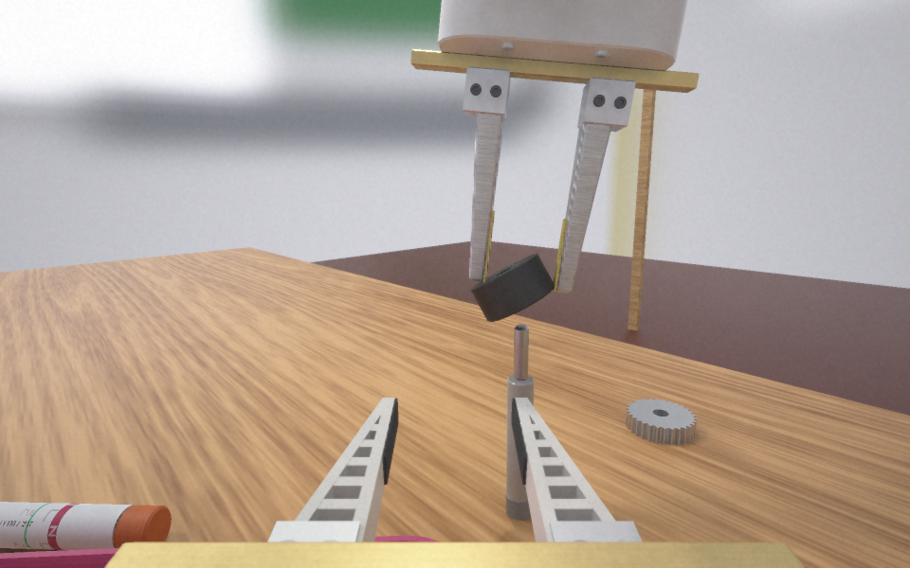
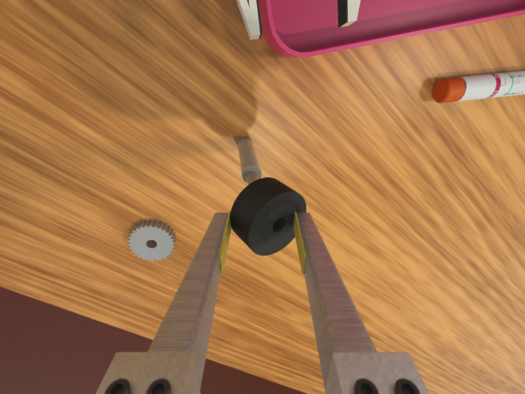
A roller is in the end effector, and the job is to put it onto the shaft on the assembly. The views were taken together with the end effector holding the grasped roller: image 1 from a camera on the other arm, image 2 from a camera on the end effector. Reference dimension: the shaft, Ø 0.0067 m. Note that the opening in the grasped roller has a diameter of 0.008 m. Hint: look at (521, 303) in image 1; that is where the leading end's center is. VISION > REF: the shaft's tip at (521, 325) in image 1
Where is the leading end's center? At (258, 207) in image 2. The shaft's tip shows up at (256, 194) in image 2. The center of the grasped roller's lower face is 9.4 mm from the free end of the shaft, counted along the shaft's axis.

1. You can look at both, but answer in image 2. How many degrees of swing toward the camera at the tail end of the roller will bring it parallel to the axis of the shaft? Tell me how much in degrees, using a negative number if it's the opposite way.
11

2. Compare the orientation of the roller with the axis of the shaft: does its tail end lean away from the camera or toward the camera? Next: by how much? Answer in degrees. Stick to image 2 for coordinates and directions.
11° away

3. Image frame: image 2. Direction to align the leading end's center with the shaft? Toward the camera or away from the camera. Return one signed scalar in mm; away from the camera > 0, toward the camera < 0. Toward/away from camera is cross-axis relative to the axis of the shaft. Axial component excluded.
-3.1

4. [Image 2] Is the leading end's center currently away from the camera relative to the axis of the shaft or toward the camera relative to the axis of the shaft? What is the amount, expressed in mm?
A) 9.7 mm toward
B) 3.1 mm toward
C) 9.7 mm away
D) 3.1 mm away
D

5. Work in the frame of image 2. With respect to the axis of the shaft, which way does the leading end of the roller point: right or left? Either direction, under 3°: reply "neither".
Left

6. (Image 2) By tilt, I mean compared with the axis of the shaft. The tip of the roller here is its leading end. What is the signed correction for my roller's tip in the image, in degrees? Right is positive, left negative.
28°

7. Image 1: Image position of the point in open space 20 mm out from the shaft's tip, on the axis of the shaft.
(522, 282)

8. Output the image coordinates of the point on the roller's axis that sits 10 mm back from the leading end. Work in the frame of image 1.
(510, 284)

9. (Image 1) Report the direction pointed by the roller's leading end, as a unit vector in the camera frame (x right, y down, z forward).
[0.48, 0.87, 0.05]

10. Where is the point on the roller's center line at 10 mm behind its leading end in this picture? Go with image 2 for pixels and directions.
(270, 217)

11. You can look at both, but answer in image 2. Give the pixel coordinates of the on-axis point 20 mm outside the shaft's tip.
(260, 213)

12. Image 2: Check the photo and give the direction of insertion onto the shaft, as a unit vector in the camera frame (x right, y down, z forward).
[-0.12, -0.46, 0.88]

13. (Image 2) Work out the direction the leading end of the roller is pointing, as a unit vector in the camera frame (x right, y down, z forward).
[-0.59, -0.44, 0.68]

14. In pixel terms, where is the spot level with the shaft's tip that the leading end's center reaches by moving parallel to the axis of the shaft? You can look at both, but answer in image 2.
(256, 199)

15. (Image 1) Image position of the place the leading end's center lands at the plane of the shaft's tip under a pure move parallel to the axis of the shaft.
(520, 323)
